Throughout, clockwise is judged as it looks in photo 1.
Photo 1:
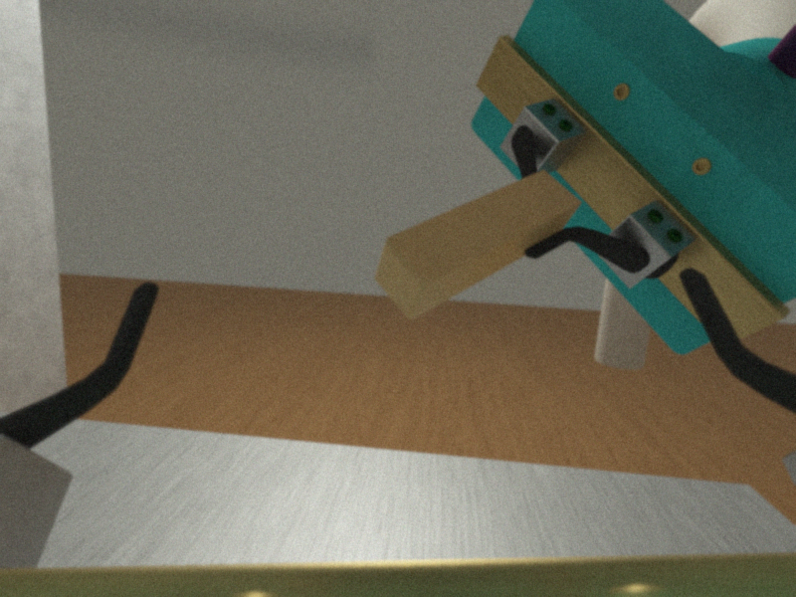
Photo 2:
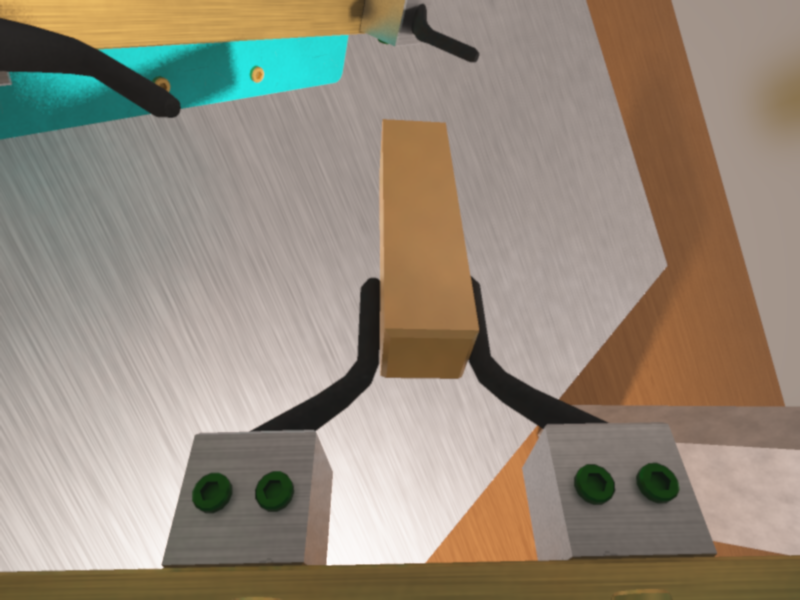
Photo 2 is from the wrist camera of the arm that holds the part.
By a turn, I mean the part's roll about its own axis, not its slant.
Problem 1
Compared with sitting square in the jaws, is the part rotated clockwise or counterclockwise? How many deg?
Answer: Counterclockwise, 6°

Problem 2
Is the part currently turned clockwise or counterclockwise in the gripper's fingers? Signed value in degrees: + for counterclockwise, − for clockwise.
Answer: 6

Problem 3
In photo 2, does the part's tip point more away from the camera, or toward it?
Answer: Away
